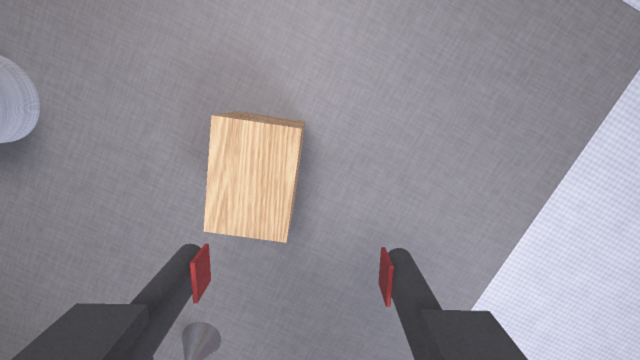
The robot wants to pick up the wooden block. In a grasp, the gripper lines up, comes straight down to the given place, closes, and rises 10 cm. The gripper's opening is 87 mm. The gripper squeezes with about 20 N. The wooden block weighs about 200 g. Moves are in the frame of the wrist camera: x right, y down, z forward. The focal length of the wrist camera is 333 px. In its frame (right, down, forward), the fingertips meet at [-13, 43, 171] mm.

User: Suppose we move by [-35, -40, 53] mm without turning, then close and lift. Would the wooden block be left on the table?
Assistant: Yes.

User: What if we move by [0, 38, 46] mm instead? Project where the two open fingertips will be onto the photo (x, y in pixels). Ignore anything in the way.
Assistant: [233, 302] and [366, 304]

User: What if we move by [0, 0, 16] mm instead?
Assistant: [219, 255] and [374, 258]

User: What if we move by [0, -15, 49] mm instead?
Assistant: [234, 220] and [366, 223]

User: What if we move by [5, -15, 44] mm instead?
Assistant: [240, 221] and [375, 224]

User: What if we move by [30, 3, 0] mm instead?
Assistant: [269, 268] and [438, 271]

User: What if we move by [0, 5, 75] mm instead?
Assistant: [243, 243] and [361, 246]

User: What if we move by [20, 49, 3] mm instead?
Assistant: [251, 354] and [417, 357]
